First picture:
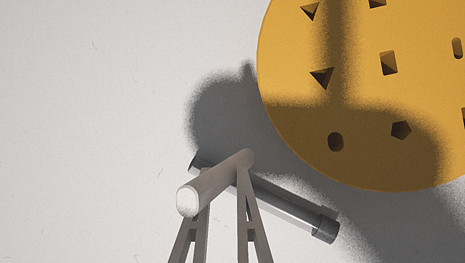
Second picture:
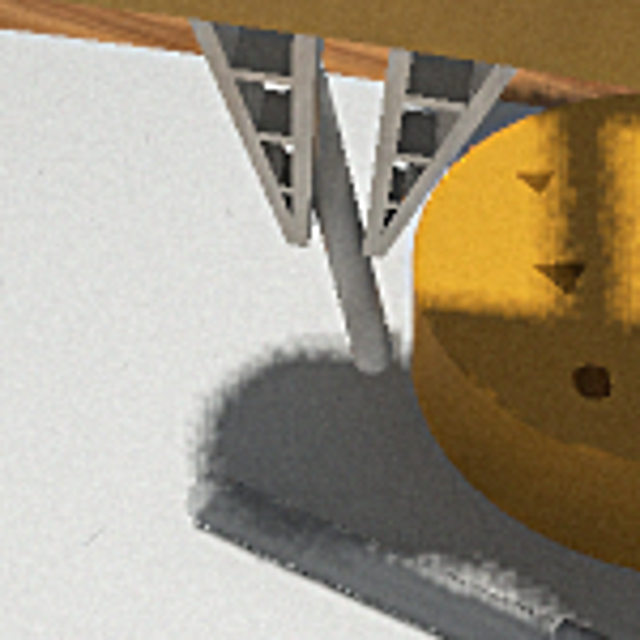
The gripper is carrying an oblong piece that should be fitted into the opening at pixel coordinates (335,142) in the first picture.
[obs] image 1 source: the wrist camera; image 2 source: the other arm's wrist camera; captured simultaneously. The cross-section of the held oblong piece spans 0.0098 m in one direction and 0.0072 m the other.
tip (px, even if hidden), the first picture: (247, 157)
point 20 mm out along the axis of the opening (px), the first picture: (343, 146)
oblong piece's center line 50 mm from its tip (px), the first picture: (211, 183)
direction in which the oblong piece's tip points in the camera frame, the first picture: [0.29, -0.10, 0.95]
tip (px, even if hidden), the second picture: (375, 357)
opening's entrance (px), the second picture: (592, 381)
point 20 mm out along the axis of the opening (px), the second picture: (601, 308)
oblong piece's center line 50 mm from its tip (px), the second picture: (324, 162)
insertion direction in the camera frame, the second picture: [-0.05, 0.67, 0.74]
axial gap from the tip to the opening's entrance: 10 mm
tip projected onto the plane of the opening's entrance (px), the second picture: (375, 392)
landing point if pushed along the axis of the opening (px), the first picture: (248, 155)
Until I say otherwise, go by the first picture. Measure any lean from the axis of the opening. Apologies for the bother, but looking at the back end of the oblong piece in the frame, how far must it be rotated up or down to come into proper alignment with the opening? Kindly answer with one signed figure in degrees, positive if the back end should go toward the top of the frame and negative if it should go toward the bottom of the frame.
+2°
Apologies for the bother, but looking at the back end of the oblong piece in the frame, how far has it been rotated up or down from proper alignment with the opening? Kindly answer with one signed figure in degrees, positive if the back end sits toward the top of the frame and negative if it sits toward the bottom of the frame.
-2°
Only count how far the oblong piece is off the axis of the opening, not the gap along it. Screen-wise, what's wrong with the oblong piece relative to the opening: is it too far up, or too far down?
It's too far down on the screen.
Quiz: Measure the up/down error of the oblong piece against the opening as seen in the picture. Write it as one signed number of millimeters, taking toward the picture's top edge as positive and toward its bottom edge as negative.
-7 mm
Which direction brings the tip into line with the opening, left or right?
right
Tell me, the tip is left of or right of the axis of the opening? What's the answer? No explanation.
left
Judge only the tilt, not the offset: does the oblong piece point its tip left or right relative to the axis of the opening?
right
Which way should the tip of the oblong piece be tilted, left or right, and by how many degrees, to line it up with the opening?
Left, 10 degrees
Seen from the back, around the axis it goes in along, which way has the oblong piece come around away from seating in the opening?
Clockwise
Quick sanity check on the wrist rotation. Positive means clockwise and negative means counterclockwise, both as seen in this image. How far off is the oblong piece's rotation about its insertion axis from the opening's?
11°
